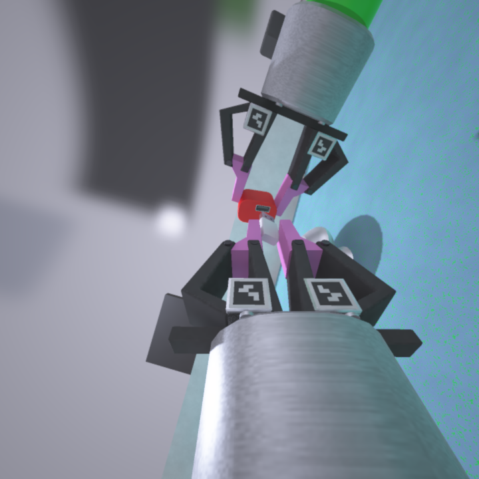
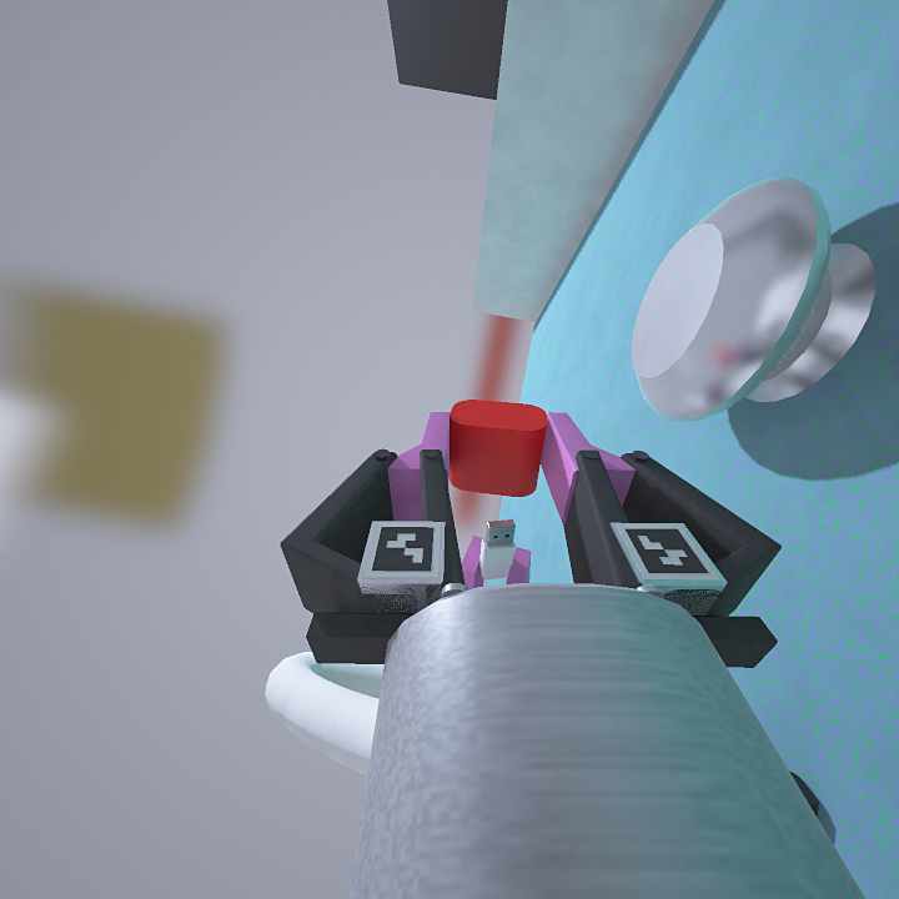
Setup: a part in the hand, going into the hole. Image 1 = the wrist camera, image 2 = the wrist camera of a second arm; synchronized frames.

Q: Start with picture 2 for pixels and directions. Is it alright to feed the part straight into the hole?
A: No. Swing the part's back end 2 degrees nearer to the camera, pivoting on its tip. Roll it 19 degrees anticlockwise, as seen from its back end. Move the part 0.14 cm to the left and 0.16 cm further from the camera. Then push it straight in.
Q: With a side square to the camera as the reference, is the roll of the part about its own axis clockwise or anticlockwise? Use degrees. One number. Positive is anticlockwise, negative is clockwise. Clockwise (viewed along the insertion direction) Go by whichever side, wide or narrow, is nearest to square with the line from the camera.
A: -21
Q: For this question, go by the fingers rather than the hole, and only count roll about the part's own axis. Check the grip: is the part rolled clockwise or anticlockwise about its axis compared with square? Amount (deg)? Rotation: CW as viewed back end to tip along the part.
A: 29 degrees clockwise
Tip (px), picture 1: (266, 216)
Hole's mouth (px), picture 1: (262, 208)
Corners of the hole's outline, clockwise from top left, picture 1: (256, 205), (269, 207), (268, 212), (255, 210)
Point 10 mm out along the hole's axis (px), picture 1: (263, 213)
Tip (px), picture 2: (501, 523)
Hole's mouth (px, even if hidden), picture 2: (502, 486)
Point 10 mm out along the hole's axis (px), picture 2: (500, 505)
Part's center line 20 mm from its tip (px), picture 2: (497, 553)
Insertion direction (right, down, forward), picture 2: [0.01, -0.86, -0.52]
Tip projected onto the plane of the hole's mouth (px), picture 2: (505, 489)
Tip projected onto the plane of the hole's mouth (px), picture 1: (264, 207)
